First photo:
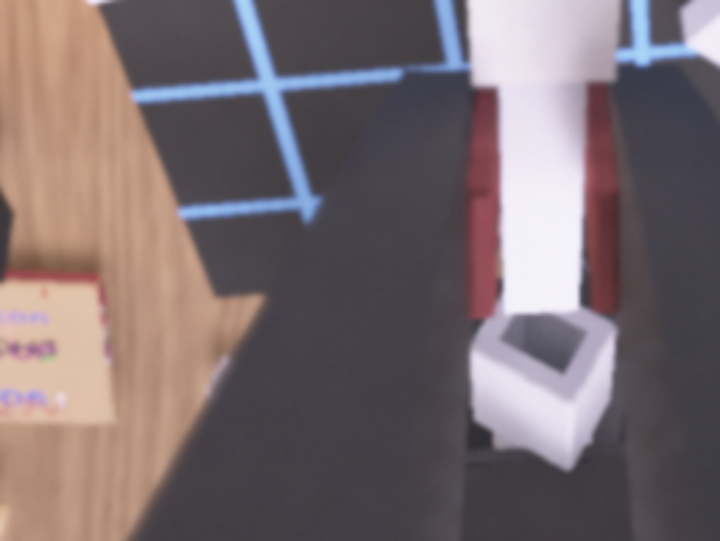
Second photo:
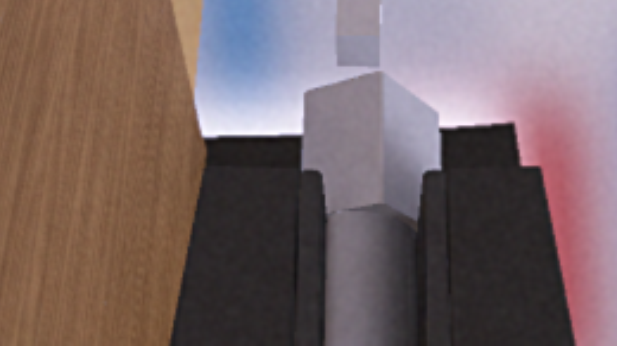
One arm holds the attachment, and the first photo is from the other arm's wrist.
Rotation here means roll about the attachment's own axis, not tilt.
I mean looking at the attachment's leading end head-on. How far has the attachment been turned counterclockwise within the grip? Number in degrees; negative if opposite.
-32
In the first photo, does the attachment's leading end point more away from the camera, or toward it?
Toward
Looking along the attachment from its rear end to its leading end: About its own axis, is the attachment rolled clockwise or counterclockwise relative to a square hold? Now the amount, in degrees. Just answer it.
Counterclockwise, 32 degrees
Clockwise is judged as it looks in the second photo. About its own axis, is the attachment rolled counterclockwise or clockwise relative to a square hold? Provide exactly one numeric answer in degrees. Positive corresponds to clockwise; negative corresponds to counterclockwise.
-32
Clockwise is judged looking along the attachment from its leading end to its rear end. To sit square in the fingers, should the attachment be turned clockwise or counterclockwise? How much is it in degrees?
Counterclockwise, 32 degrees
